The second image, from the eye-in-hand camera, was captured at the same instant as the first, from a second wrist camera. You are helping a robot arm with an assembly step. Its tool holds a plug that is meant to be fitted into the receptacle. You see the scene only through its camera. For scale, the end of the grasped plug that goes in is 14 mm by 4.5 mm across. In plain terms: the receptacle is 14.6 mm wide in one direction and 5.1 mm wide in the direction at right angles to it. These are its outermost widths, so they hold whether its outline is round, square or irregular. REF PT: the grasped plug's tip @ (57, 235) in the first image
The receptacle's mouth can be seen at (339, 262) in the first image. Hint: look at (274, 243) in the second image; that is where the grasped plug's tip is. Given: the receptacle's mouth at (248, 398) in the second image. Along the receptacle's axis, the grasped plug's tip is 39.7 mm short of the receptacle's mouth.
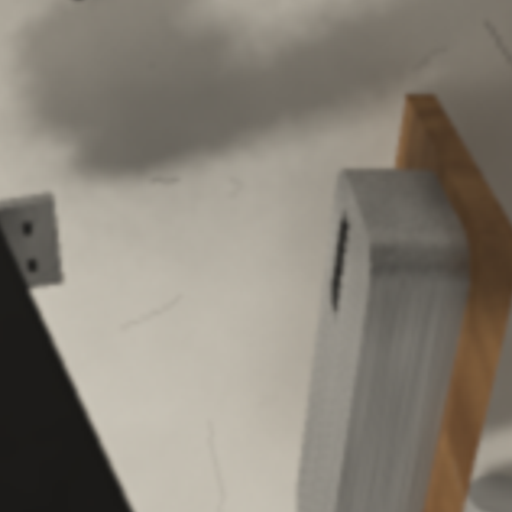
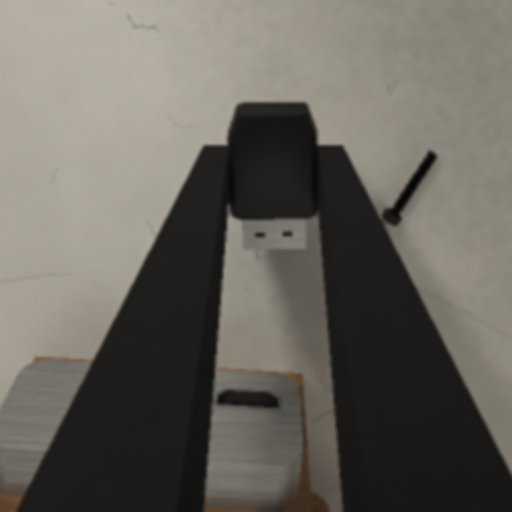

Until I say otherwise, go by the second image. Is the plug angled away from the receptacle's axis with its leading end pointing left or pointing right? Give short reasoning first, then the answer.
Leading end at (274, 243)
30 mm back along its center line: (272, 127)
If it were straight, that would be at (284, 116)
The difference has a component of 11.3 px left
At about 4.66 px/mm, that's 11.3 / 4.66 = 2.4 mm
Its tail end leans asin(2.4 / 30) = 5° that way, so its leading end points right
Answer: Right

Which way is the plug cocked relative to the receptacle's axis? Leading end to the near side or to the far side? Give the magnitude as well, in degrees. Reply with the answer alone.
11° to the far side

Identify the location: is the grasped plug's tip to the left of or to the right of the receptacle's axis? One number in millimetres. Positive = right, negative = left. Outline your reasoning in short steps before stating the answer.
Leading end at (274, 243), receptacle at (248, 398)
Gap along the axis ≈ 39.7 mm
Pushed straight in, it lands at (261, 398)
Its miss has a component of 13.4 px right
Scale that way ≈ 4.22 px/mm
Offset = 13.4 / 4.22 = 3.2 mm
Answer: 3.2
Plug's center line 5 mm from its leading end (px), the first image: (23, 240)
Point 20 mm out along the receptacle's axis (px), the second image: (253, 322)
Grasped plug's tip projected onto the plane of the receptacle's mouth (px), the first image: (341, 241)

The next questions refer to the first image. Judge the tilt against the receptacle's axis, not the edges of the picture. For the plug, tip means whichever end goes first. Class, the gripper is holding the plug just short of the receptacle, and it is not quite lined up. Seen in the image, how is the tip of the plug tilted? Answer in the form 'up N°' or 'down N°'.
up 10°

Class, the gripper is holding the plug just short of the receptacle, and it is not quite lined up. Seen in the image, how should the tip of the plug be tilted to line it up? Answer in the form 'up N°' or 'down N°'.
down 10°
